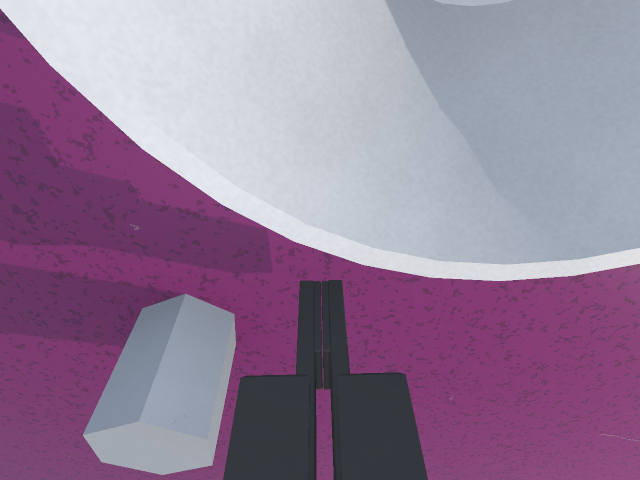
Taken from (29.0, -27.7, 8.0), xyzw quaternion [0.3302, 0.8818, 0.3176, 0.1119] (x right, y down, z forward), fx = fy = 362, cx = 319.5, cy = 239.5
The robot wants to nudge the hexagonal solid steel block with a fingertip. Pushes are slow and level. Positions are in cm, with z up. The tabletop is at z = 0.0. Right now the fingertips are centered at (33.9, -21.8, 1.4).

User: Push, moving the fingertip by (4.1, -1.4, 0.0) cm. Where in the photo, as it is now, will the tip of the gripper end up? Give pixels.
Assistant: (189, 338)

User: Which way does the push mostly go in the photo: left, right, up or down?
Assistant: left

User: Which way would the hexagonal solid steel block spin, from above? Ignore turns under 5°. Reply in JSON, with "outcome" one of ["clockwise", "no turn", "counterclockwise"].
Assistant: {"outcome": "counterclockwise"}
